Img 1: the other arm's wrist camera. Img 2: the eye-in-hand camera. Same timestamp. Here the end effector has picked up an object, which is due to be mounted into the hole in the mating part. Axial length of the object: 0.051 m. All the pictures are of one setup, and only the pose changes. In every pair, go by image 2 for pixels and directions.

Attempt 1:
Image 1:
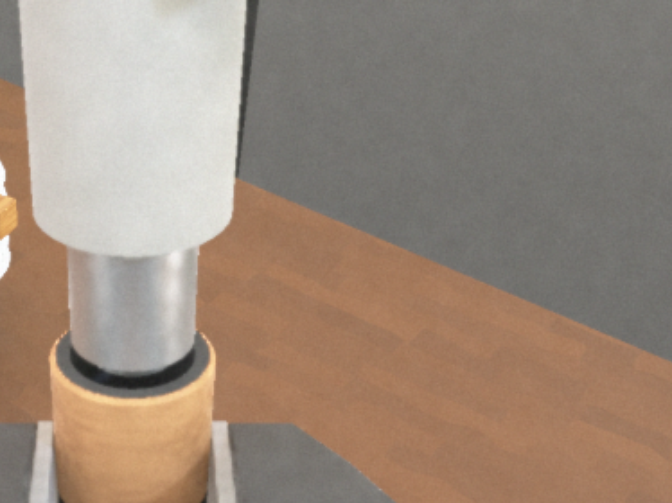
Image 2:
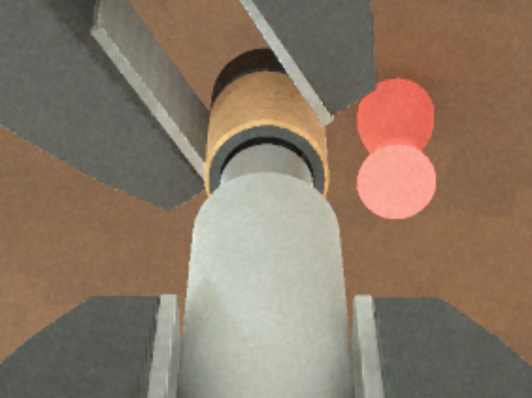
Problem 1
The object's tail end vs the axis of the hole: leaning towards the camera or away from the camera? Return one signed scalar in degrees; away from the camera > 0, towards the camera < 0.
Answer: 0
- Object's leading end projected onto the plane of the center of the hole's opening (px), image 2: (266, 180)
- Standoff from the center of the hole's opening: 0 mm

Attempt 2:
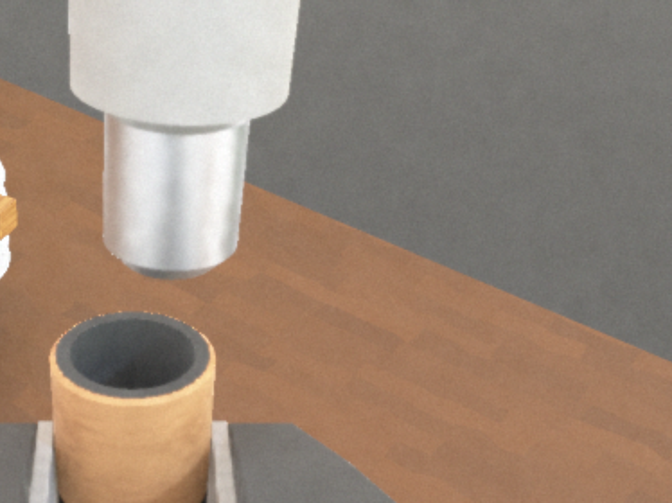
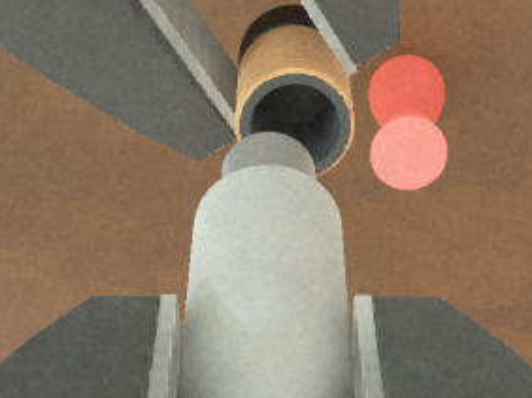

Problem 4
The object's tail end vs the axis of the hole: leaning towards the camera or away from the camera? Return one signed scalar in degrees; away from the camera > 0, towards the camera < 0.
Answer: 3
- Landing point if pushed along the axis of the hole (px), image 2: (268, 130)
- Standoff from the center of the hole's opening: 10 mm
